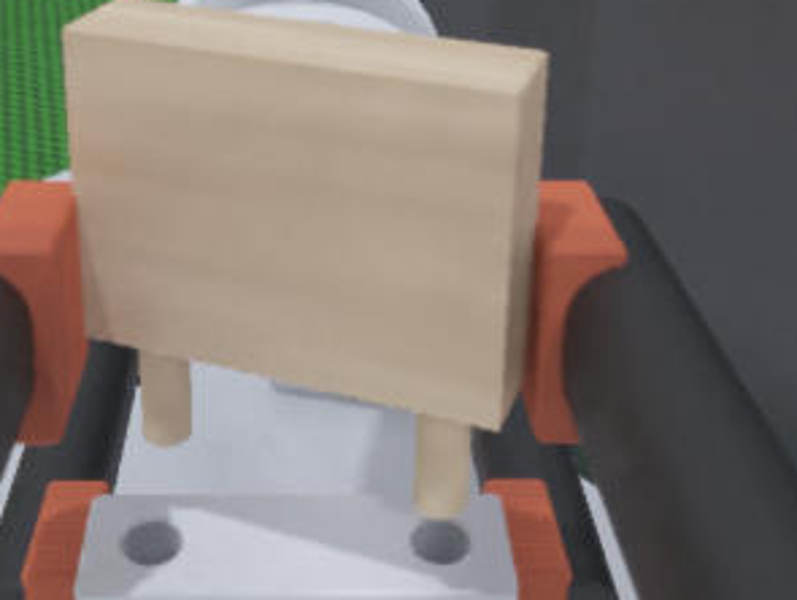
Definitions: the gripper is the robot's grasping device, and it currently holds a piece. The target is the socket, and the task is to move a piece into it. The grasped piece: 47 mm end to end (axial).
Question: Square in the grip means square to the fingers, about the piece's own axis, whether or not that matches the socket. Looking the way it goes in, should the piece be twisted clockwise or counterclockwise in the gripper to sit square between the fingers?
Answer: It should be twisted counterclockwise in the gripper.
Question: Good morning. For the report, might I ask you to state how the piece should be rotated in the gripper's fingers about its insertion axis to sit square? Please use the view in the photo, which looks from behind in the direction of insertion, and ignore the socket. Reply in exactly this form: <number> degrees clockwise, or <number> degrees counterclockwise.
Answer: 22 degrees counterclockwise
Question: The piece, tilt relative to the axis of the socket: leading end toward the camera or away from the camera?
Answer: toward
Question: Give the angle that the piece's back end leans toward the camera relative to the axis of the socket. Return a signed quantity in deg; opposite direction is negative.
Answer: -4
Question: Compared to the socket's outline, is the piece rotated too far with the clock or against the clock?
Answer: with
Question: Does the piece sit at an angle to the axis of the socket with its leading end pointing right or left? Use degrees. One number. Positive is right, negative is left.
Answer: 0
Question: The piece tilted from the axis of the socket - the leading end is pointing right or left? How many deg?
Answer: 0°
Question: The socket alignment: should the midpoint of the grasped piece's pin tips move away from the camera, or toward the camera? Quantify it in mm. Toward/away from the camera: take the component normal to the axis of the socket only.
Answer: toward, 0.4 mm
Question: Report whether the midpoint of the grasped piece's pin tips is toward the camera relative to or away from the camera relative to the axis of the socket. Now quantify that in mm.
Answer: away, 0.4 mm
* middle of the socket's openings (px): [296, 540]
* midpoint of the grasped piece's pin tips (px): [298, 469]
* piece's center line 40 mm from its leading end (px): [299, 109]
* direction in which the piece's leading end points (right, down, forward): [-0.01, 0.95, 0.33]
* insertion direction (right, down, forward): [-0.01, 0.92, 0.39]
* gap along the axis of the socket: 9.0 mm
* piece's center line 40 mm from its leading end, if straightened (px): [299, 122]
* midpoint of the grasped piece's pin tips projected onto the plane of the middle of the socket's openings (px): [298, 537]
